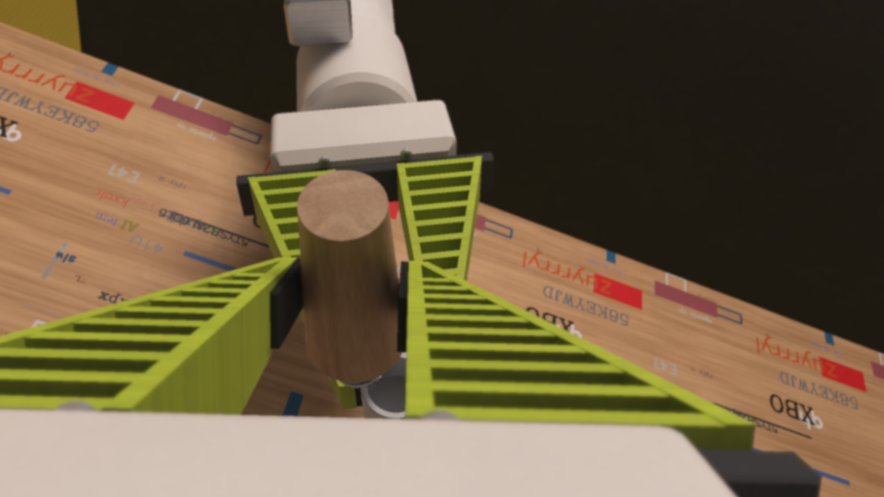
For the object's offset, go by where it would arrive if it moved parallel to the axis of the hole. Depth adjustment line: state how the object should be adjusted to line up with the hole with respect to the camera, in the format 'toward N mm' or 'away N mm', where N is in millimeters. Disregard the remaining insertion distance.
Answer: toward 4 mm
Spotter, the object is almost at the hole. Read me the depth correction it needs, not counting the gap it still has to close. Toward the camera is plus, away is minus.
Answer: +4 mm
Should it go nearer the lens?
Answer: Yes
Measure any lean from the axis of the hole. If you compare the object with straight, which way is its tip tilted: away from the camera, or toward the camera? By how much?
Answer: Toward the camera, 5 degrees
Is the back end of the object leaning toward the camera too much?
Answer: No
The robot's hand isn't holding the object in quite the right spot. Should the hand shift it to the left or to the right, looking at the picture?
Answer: It should shift it to the right.
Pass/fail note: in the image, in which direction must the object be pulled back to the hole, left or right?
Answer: Right
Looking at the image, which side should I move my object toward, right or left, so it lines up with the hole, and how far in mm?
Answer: Right, 11 mm
